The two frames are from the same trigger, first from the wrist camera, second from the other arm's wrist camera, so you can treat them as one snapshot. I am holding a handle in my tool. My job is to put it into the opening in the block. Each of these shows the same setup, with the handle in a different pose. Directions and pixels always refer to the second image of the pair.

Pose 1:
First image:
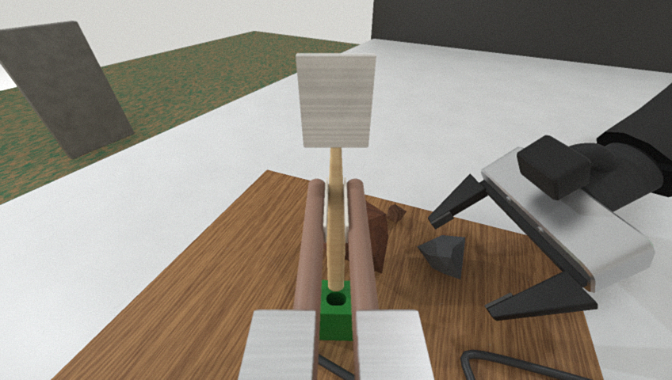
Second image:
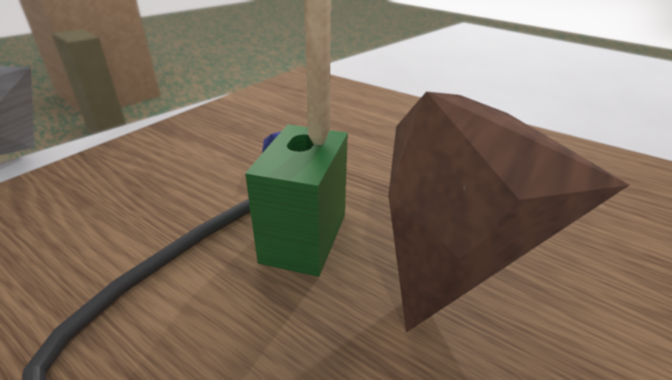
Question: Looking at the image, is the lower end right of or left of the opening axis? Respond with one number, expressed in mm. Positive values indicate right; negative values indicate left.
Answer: 6.9
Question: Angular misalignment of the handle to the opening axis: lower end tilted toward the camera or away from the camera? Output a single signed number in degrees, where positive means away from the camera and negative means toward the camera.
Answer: 0
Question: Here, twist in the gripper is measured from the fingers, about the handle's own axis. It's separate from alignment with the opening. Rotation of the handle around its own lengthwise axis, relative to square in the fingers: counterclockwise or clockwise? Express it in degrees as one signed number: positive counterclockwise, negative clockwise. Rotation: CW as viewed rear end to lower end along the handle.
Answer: 0
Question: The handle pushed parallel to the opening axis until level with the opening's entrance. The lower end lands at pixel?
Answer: [319, 144]
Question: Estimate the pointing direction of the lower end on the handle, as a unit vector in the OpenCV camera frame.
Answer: [-0.01, 0.82, 0.57]

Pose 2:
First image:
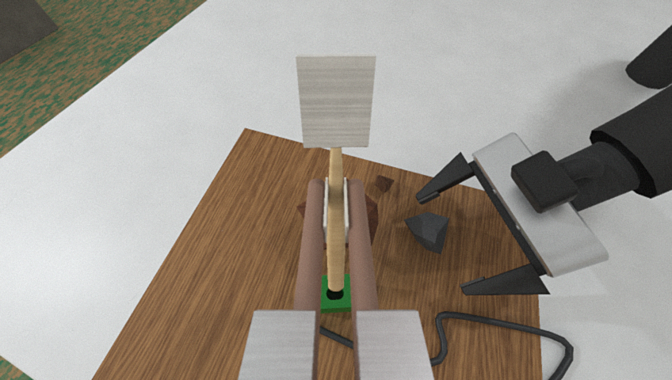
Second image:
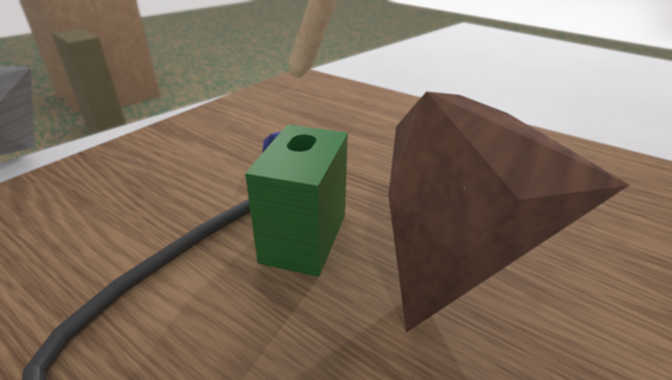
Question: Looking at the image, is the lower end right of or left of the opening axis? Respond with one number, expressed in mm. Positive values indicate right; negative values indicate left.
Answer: -0.6
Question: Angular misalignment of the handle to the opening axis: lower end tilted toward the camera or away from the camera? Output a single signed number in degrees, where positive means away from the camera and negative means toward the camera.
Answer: 8
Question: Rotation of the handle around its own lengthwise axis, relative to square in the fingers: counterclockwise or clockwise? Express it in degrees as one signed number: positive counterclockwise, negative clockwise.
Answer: 2
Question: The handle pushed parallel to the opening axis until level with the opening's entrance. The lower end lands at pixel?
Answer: [300, 142]
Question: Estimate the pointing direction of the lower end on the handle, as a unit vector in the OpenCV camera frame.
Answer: [-0.37, 0.70, 0.61]

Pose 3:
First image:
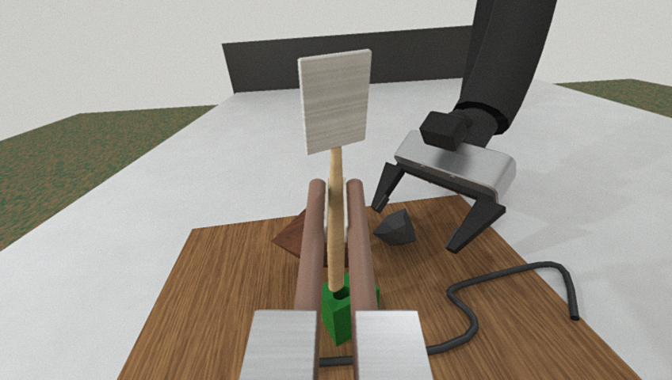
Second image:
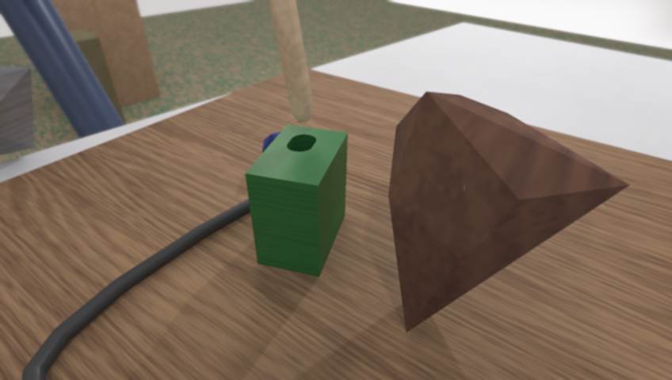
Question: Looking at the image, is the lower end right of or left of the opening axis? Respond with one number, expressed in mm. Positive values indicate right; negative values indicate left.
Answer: 1.5
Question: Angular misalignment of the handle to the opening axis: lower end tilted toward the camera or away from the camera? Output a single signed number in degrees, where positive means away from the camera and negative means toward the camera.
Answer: -4
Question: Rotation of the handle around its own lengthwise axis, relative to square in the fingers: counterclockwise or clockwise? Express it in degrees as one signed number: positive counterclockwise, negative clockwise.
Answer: 27
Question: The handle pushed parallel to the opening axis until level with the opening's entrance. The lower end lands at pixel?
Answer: [305, 137]
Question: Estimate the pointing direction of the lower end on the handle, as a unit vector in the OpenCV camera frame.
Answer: [0.14, 0.84, 0.52]

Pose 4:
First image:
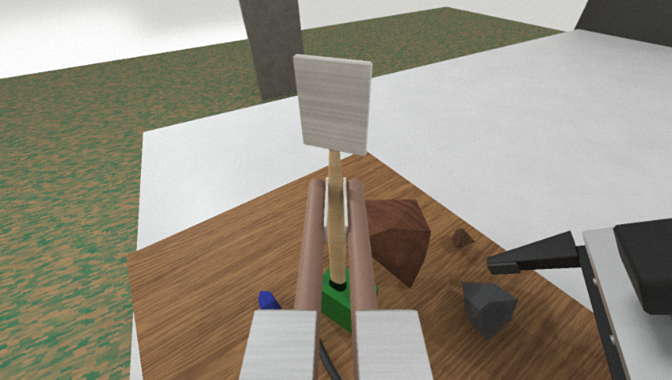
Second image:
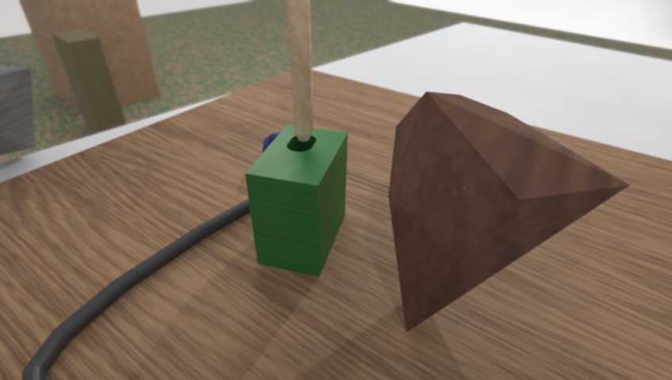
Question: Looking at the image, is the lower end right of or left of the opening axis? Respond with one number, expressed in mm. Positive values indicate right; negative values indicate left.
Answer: 1.1
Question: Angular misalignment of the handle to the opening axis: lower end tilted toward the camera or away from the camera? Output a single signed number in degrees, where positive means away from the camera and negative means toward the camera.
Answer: 1
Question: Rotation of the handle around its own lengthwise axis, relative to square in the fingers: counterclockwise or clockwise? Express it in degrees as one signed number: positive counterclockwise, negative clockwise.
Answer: -20
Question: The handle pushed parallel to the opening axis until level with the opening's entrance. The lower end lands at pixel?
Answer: [304, 142]
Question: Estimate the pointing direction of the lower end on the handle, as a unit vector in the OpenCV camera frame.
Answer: [-0.01, 0.81, 0.59]
